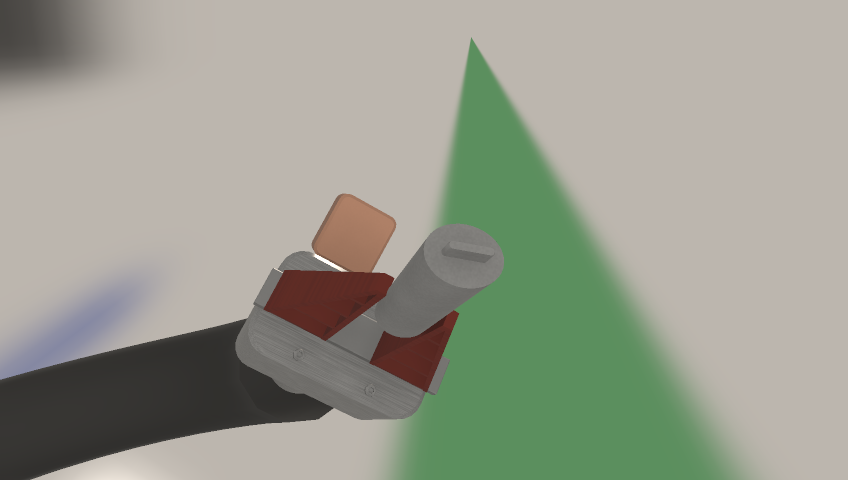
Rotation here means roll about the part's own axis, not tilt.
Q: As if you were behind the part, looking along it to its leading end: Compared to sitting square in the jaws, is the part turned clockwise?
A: yes
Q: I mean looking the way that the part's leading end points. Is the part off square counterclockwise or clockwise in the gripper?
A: clockwise
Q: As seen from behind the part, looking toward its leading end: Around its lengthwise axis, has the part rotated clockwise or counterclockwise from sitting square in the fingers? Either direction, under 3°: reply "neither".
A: clockwise
